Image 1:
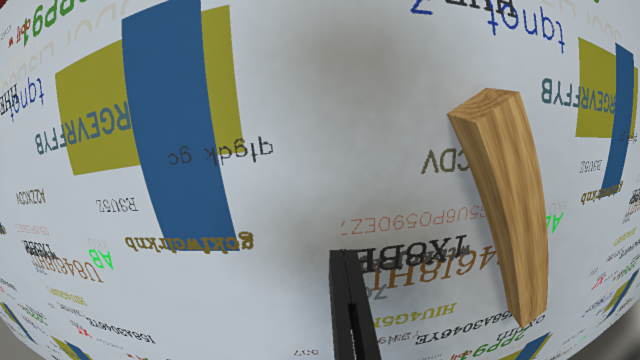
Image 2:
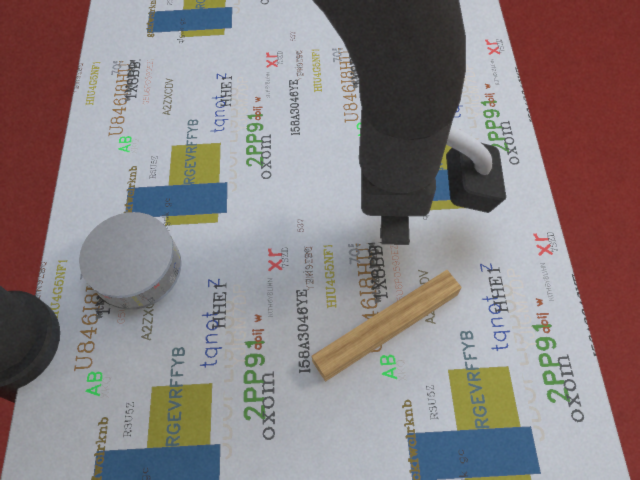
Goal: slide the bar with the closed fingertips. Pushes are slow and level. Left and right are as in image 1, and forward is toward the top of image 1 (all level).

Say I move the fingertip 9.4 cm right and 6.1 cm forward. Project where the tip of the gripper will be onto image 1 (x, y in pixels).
(565, 114)

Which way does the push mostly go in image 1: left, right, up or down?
right

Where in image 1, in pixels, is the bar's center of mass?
(520, 242)

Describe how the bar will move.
It slides, and turns clockwise by about 35° (seen from above).
